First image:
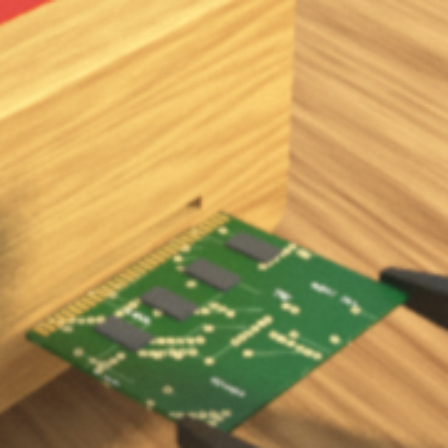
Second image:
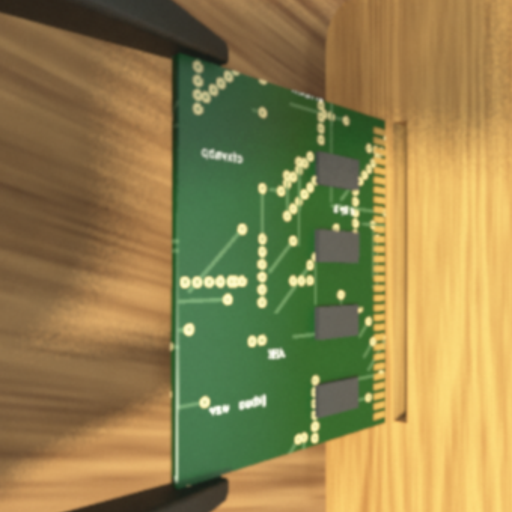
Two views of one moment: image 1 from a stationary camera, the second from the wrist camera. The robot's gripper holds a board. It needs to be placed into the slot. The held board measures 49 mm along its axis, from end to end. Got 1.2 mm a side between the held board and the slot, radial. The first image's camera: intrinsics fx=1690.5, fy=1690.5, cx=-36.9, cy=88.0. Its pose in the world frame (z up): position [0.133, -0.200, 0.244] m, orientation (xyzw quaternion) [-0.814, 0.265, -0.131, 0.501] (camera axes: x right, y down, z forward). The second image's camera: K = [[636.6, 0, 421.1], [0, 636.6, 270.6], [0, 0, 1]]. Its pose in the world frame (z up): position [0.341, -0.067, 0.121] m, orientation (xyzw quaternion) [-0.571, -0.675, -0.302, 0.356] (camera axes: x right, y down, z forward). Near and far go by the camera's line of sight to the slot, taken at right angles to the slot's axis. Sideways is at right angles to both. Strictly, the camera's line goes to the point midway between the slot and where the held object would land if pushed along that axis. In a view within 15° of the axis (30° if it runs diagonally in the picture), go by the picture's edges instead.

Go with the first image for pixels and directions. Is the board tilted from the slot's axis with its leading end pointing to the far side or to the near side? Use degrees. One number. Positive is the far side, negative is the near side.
0
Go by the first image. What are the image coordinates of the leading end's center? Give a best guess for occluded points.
(127, 271)
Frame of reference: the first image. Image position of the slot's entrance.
(105, 260)
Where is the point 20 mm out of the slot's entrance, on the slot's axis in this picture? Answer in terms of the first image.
(177, 296)
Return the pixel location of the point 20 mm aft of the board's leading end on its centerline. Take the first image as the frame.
(200, 307)
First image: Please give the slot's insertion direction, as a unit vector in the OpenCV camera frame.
[-0.69, -0.30, 0.66]
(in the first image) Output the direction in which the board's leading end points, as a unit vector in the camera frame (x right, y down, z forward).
[-0.69, -0.30, 0.66]
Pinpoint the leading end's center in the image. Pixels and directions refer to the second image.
(383, 271)
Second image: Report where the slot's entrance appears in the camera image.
(400, 271)
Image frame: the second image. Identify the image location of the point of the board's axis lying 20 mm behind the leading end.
(315, 271)
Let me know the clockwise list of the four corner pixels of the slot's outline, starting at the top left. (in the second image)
(393, 122), (407, 120), (407, 423), (393, 420)
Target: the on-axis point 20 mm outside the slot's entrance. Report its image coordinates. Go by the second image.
(338, 271)
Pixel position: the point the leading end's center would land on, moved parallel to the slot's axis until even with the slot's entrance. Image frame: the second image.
(400, 271)
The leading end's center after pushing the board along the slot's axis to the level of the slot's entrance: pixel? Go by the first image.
(105, 260)
